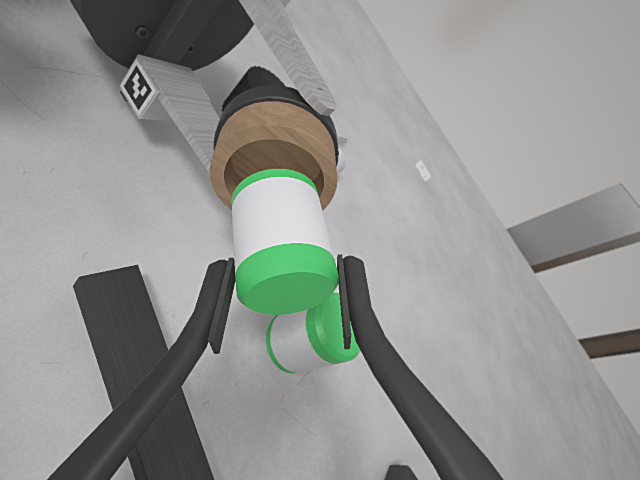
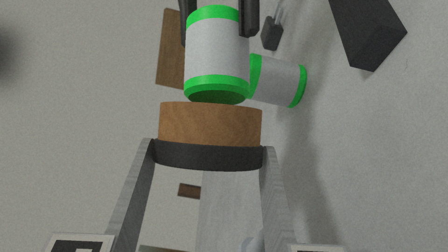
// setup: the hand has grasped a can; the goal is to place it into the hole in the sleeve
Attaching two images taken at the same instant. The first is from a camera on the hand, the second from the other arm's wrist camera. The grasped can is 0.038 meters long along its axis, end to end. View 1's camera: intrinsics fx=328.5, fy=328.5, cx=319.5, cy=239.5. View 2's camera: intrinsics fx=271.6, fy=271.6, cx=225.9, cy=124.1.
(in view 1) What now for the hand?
Swing the can's rear end 10° left and 4° closer to the camera, pivoting on its leading end. Shift the can 2.8 mm closer to the camera. Then push it straight in.
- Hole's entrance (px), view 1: (274, 182)
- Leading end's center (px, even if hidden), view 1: (275, 197)
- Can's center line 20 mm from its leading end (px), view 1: (282, 243)
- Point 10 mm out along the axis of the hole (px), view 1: (272, 202)
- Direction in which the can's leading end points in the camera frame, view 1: [-0.19, -0.80, 0.57]
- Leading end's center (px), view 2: (216, 98)
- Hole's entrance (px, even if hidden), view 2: (211, 107)
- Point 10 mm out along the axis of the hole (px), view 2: (213, 84)
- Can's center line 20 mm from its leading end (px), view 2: (217, 57)
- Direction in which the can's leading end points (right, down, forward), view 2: [-0.01, 0.98, -0.19]
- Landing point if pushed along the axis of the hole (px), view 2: (216, 108)
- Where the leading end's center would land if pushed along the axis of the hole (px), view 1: (275, 189)
